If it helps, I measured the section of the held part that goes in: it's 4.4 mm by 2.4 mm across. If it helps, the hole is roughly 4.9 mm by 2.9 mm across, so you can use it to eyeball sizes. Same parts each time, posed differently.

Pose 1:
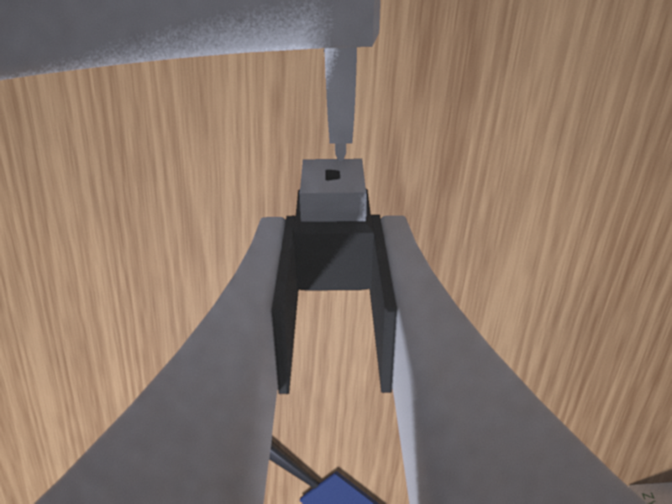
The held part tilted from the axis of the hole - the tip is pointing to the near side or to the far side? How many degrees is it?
0°
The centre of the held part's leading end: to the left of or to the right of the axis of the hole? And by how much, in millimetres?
2 mm right
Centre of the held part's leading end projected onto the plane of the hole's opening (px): (340, 160)
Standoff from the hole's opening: 0 mm

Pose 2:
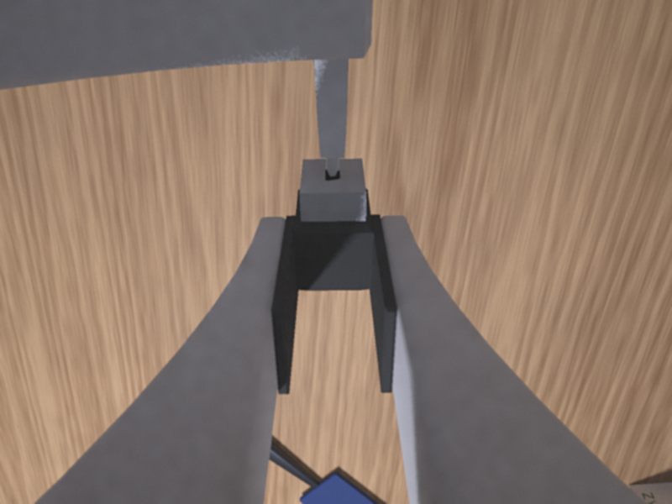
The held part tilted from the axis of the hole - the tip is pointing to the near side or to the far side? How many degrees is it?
0°
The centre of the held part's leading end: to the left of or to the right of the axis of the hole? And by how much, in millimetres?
0 mm
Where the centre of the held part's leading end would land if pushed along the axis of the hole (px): (332, 174)
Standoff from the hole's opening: 0 mm

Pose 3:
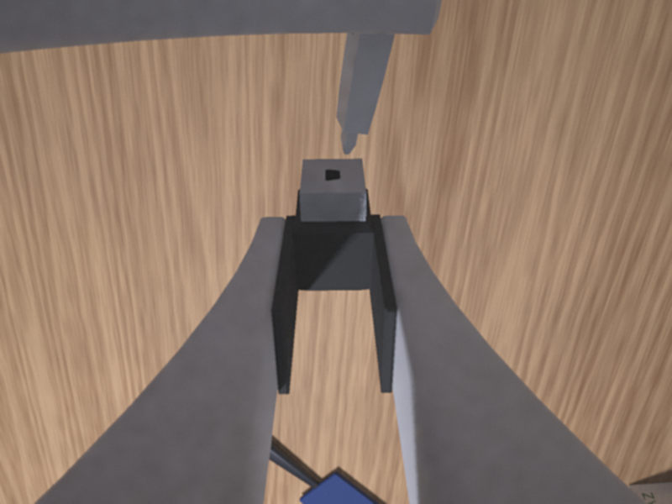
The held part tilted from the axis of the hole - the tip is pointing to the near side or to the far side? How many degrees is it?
3° to the near side
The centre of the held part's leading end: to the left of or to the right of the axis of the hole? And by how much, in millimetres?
3 mm right
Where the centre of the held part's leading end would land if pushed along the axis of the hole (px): (346, 180)
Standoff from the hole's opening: 6 mm

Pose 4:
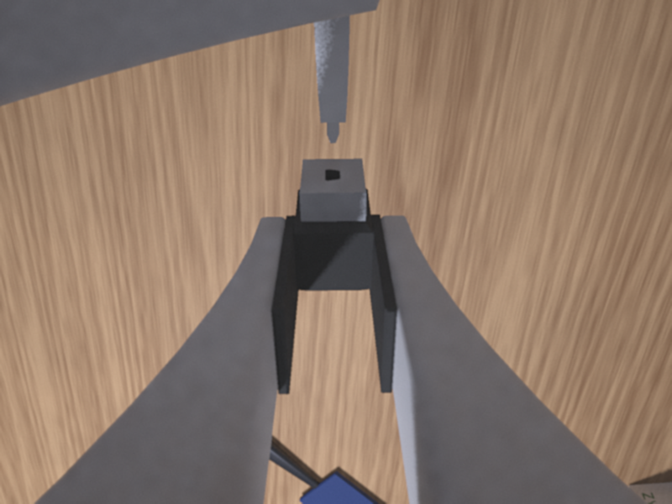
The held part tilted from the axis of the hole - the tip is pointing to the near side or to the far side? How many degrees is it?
0°
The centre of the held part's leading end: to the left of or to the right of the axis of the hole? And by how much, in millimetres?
0 mm
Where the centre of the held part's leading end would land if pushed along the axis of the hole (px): (333, 174)
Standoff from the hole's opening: 7 mm
